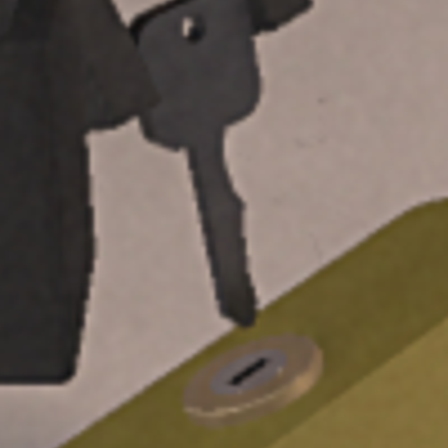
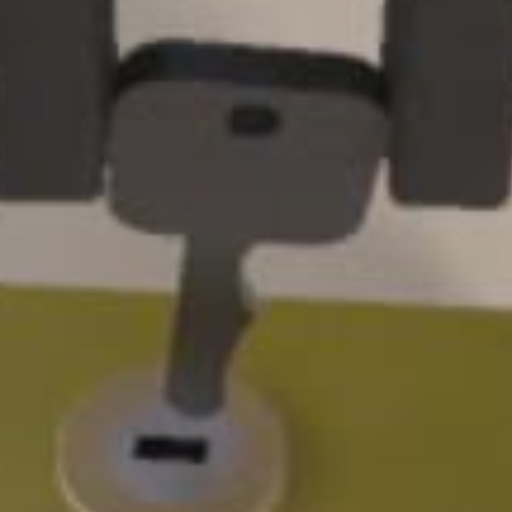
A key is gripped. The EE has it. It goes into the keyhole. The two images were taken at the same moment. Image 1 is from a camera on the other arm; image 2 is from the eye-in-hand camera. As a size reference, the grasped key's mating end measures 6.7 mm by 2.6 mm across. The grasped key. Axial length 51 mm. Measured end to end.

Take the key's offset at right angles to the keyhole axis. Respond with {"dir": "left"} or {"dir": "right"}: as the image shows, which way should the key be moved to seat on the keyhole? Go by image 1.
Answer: {"dir": "left"}

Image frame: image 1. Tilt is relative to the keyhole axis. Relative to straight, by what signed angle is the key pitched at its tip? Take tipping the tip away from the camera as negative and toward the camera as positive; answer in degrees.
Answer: -7°

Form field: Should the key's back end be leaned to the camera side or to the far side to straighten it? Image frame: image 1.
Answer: The back end should be leaned 7° to the far side.

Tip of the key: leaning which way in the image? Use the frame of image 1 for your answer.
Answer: Left

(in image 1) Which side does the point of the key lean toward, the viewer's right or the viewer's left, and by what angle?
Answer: The viewer's left, 11°

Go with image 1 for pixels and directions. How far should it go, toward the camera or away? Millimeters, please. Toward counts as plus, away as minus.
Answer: +1.3 mm

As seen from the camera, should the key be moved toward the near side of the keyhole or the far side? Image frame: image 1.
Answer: near

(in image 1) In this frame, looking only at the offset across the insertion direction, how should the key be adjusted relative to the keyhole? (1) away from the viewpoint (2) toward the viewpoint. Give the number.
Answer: 2
